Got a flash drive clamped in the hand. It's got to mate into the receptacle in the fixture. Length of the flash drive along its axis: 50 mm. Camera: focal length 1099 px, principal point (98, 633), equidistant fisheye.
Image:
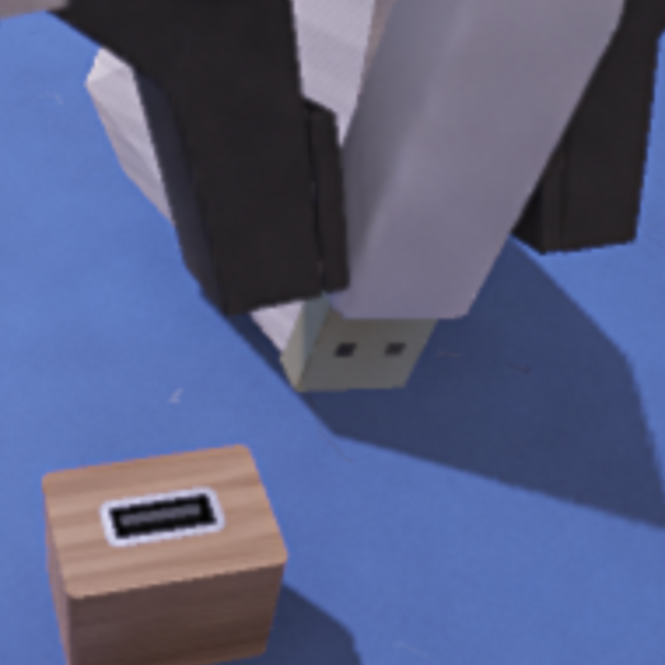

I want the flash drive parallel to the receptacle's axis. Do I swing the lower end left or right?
Right
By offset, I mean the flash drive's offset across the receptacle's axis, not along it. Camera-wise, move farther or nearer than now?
Farther
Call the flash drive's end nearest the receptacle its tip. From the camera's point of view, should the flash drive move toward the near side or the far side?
Toward the far side.
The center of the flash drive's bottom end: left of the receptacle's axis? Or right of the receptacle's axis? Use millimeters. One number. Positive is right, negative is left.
+16.6
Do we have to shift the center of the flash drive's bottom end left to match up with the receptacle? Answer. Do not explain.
Yes
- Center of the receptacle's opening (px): (162, 516)
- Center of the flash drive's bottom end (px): (341, 373)
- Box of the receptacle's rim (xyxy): [107, 493, 218, 540]
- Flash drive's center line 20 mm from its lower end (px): (414, 214)
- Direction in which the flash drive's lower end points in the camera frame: [-0.16, 0.51, 0.85]
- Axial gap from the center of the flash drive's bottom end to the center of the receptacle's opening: 29.5 mm
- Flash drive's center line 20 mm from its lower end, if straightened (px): (378, 206)
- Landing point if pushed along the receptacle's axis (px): (299, 554)
